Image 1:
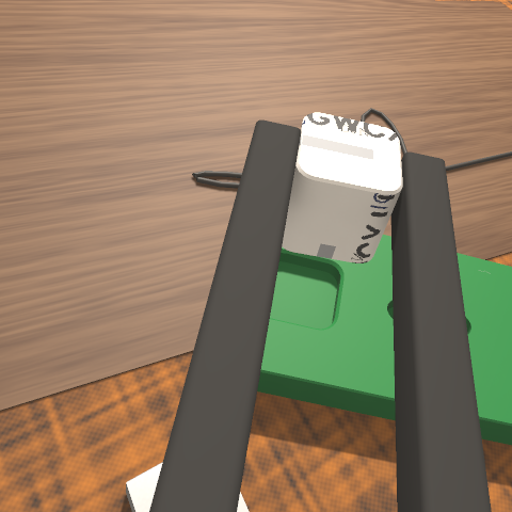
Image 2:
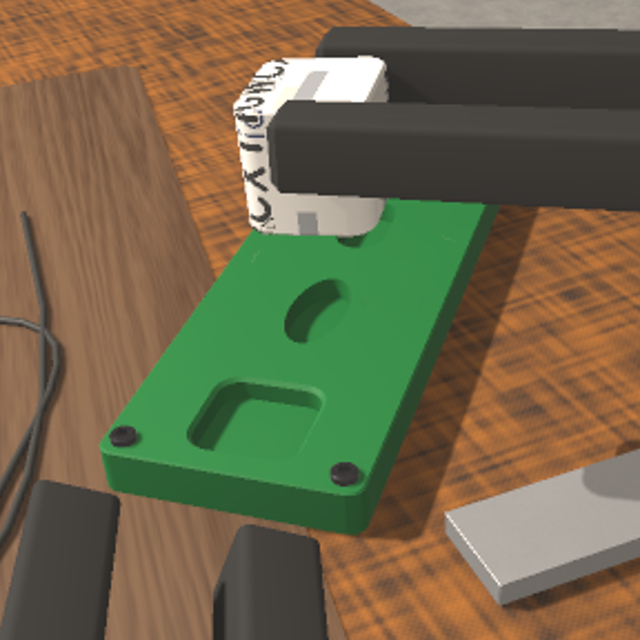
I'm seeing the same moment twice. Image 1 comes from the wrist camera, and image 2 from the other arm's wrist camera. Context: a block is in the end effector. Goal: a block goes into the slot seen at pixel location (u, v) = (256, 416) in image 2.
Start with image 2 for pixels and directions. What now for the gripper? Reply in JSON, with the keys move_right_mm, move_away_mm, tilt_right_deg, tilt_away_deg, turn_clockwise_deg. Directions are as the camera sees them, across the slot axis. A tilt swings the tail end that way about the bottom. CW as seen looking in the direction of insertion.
{"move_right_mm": -18.5, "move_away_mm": 8.6, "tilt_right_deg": 2, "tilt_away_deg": -1, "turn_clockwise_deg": 4}
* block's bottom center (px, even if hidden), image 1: (327,221)
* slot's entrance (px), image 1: (301,287)
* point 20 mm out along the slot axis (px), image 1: (313,251)
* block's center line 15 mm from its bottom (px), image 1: (341,180)
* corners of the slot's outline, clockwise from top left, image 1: (272,248), (343,265), (333,330), (253,312)
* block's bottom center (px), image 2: (323,205)
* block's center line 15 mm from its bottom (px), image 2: (316,134)
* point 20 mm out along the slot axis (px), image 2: (248,347)
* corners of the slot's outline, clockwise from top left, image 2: (225,376), (327,390), (291,460), (183,442)
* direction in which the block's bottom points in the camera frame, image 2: [0.13, 0.78, 0.61]
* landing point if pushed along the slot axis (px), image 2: (337,431)
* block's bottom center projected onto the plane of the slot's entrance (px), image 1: (286,339)
